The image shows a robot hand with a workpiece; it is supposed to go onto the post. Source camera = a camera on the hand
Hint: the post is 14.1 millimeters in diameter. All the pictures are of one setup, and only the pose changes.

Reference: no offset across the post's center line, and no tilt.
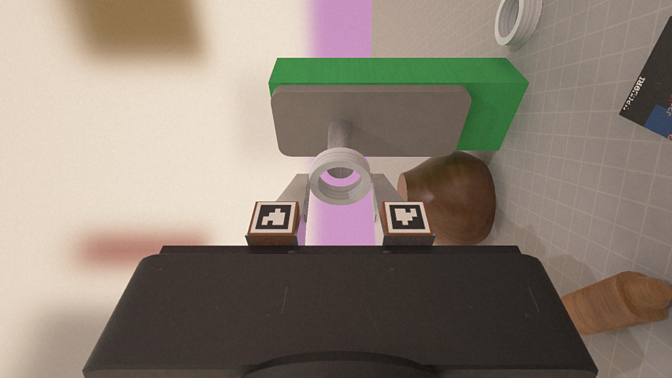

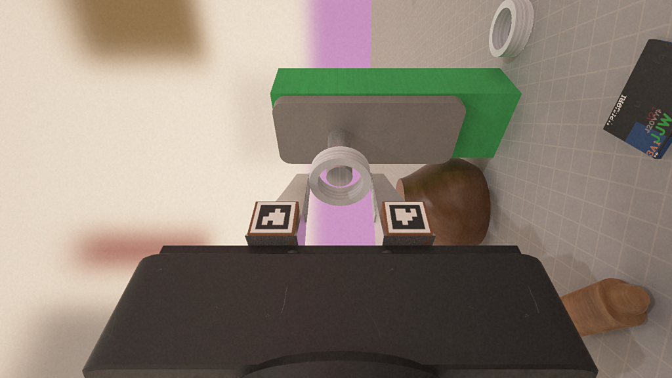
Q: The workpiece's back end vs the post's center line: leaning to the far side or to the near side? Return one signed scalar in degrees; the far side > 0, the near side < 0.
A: -3.8
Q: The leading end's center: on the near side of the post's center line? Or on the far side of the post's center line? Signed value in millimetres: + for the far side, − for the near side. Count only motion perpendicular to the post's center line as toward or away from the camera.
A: -7.2
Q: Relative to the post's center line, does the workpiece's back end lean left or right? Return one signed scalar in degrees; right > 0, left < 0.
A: 0.1
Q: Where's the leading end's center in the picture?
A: (340,171)

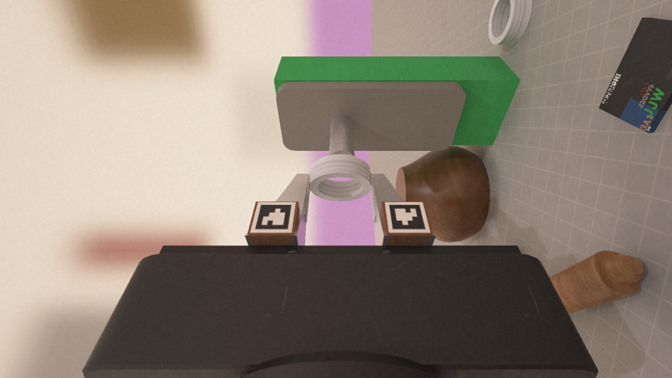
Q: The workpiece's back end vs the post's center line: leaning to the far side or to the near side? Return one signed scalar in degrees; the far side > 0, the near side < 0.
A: 17.8
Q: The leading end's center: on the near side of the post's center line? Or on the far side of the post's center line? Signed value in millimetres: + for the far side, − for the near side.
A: -4.2
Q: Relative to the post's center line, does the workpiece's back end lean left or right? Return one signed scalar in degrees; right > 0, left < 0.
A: -0.3
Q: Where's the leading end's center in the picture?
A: (340,170)

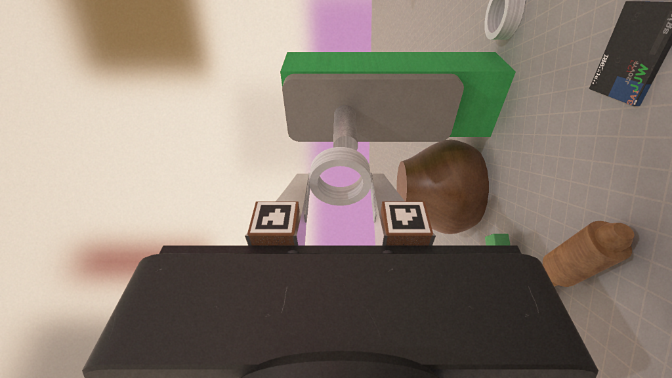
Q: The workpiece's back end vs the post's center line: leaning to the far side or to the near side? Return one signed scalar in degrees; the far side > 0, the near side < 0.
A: 0.0
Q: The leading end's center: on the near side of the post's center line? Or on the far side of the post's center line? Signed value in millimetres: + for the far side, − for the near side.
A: -1.3
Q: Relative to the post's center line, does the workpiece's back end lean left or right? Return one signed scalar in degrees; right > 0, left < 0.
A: 0.0
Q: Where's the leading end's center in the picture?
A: (340,170)

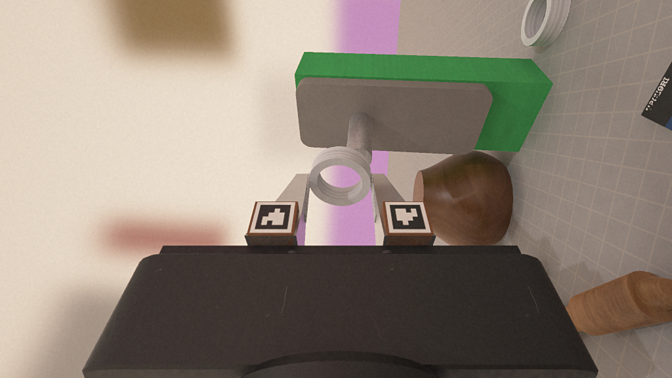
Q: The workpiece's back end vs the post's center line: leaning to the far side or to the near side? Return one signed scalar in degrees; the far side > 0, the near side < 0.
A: -3.4
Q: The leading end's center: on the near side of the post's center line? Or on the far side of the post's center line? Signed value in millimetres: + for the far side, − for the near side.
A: 0.6
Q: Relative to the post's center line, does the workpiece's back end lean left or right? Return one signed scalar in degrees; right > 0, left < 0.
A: -0.4
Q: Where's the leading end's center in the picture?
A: (341,171)
